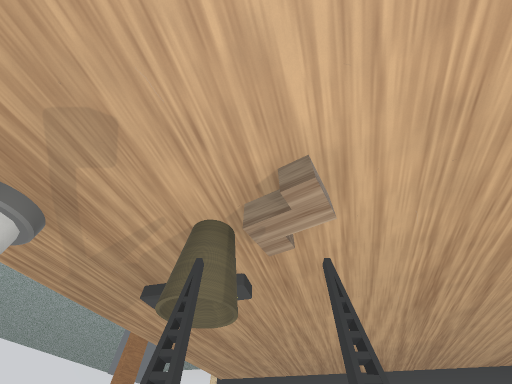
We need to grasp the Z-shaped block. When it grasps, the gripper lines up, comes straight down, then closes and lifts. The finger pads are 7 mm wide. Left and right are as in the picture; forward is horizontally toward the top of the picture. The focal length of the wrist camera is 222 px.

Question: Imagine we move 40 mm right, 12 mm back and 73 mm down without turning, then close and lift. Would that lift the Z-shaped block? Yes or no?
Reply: Yes
